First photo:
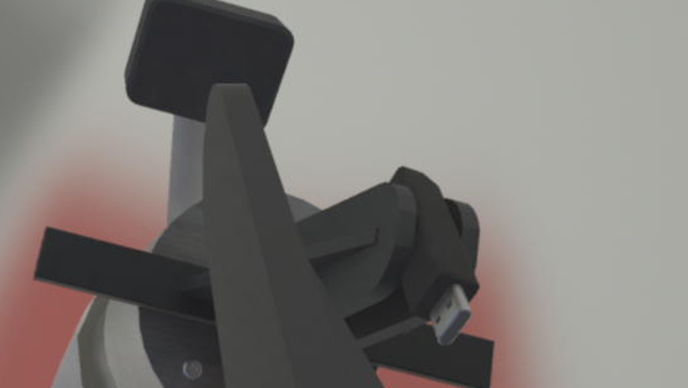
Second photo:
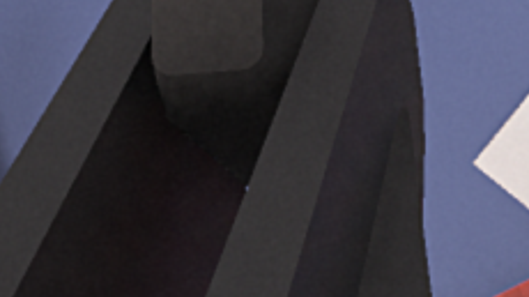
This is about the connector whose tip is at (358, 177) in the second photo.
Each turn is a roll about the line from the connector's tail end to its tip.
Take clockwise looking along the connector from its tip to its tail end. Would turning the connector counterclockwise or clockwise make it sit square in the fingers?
Counterclockwise
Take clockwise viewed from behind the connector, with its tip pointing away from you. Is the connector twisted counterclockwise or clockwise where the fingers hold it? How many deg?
Counterclockwise, 4.6°
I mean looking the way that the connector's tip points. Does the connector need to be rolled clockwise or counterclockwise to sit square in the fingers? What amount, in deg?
Clockwise, 4.6°
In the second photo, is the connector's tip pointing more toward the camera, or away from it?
Away
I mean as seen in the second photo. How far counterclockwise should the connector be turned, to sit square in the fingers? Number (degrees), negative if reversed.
-4.6
